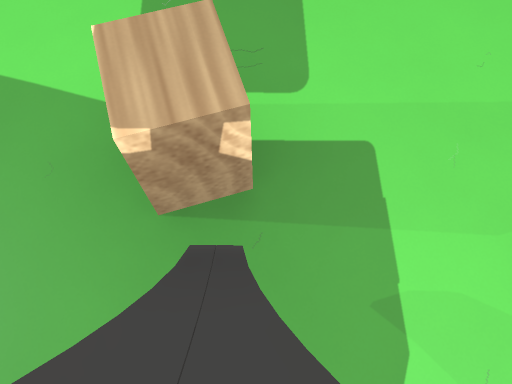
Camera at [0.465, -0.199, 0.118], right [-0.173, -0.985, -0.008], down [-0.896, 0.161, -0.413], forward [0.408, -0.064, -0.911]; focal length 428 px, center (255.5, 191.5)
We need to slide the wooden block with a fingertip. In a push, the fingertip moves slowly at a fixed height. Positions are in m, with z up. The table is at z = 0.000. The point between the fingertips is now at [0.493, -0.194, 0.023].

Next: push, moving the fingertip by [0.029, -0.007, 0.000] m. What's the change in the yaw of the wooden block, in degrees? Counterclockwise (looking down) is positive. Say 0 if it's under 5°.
12

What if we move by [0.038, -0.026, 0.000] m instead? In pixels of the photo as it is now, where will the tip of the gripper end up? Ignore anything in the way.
[293, 103]

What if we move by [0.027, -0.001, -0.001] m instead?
[208, 153]

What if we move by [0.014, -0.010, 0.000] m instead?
[250, 193]
